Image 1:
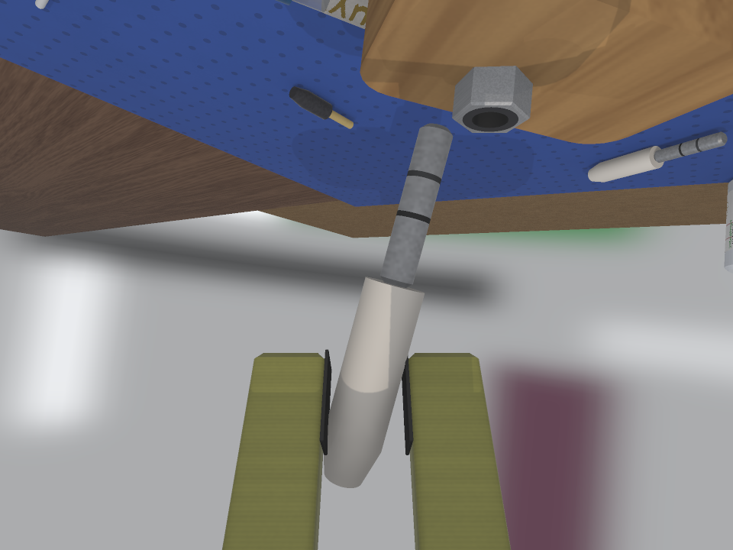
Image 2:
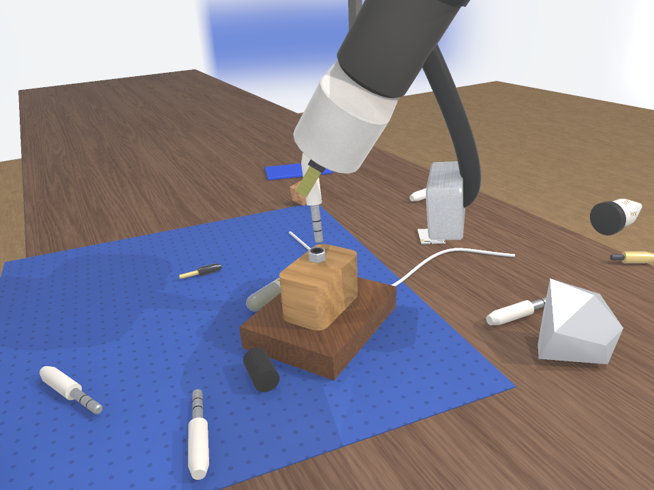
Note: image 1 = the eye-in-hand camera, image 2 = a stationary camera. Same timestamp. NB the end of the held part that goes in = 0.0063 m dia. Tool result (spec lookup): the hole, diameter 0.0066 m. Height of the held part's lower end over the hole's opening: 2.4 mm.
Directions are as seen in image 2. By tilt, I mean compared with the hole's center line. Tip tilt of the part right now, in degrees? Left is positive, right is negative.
-4°
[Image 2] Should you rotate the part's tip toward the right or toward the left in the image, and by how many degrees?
Toward the left, 4°
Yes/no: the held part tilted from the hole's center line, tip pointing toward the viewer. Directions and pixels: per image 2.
Yes
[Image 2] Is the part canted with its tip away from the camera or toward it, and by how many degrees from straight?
Tip toward the camera, 10°
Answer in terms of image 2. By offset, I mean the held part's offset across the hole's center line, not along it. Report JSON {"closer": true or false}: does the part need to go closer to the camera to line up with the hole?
{"closer": true}
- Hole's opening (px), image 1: [490, 120]
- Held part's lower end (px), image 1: [437, 128]
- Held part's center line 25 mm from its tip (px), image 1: [402, 259]
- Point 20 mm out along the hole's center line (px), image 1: [480, 226]
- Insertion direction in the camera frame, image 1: [0.11, -0.99, 0.08]
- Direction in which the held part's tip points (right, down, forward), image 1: [0.26, -0.97, -0.04]
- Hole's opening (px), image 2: [316, 250]
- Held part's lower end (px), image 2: [319, 242]
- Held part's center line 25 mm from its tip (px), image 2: [315, 210]
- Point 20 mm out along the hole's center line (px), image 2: [315, 226]
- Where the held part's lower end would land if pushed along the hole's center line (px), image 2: [319, 245]
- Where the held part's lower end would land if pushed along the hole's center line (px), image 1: [438, 115]
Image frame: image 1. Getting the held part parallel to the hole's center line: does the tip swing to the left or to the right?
Left
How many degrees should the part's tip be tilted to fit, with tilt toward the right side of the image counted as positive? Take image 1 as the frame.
-10°
